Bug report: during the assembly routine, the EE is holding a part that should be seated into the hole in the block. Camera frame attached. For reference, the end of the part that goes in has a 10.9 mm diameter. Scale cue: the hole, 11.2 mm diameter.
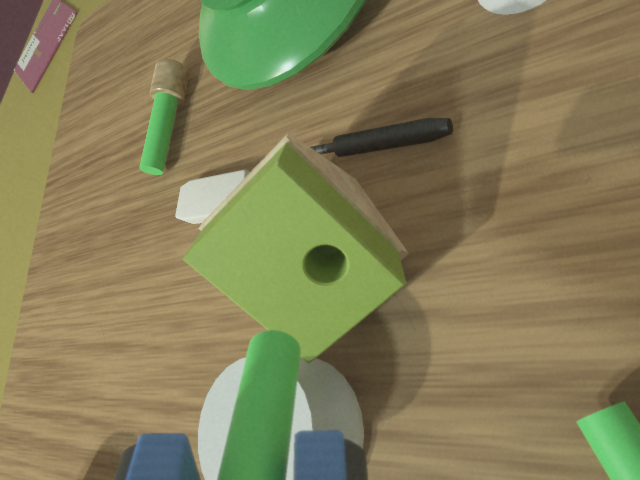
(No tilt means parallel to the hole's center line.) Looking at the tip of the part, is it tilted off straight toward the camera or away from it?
Toward

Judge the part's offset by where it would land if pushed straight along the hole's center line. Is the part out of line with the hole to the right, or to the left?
left

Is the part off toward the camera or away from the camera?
away from the camera
